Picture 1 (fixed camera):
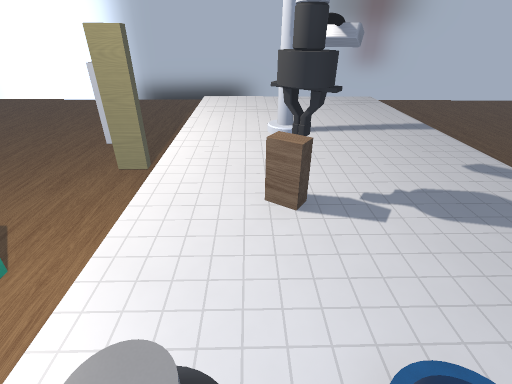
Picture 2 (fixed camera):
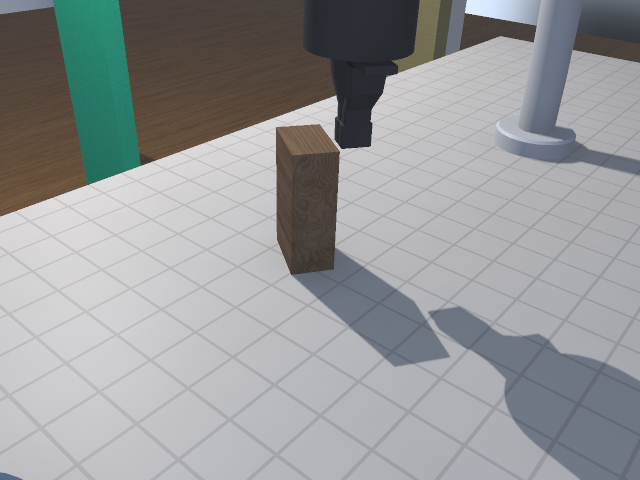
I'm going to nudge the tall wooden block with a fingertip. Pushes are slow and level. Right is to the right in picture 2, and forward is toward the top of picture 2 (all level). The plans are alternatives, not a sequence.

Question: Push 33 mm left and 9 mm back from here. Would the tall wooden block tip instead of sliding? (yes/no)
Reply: yes

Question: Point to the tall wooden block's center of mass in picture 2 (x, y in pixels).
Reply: (305, 199)

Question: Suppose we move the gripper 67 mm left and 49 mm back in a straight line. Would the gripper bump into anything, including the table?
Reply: Yes.

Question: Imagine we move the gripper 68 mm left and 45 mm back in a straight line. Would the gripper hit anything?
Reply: Yes.

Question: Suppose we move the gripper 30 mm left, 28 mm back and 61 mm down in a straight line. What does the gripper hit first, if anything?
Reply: The tall wooden block
